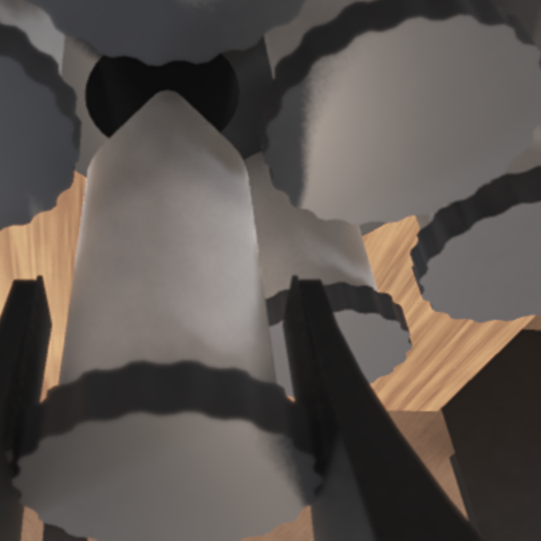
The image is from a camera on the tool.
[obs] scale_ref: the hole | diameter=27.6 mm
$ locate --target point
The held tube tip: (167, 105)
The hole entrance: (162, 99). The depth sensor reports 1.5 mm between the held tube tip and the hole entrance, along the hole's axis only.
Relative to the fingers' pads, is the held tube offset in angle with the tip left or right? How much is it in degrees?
0 degrees
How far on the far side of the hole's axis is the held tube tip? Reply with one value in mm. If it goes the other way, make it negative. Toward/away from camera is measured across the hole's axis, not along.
+0.2
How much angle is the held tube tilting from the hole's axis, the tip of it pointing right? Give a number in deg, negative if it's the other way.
+2
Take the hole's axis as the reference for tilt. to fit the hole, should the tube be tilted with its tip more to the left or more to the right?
left
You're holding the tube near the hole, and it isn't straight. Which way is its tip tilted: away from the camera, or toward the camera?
away
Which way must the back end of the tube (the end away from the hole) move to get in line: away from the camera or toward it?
Away from the camera
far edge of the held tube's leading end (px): (168, 119)
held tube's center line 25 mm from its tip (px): (167, 199)
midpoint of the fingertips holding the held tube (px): (167, 300)
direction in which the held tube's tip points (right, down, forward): [0.00, -0.69, 0.73]
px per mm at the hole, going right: 5.6
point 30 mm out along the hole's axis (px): (168, 228)
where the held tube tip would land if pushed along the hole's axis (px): (167, 99)
